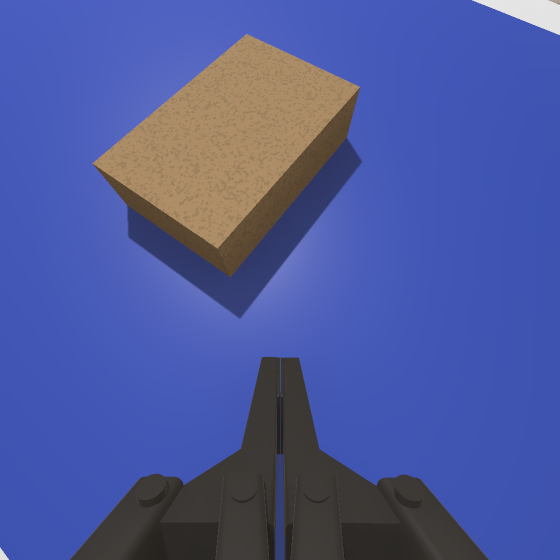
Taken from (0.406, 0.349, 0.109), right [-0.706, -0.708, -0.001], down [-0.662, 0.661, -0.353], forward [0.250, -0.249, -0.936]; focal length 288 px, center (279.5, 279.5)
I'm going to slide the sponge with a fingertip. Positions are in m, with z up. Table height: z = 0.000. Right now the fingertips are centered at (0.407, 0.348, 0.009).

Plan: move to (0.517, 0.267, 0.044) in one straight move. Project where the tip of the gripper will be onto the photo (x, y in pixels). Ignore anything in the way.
(226, 5)

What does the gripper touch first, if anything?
The sponge

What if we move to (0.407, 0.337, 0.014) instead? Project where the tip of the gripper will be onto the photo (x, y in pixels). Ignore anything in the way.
(303, 357)

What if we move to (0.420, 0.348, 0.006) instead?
(254, 355)
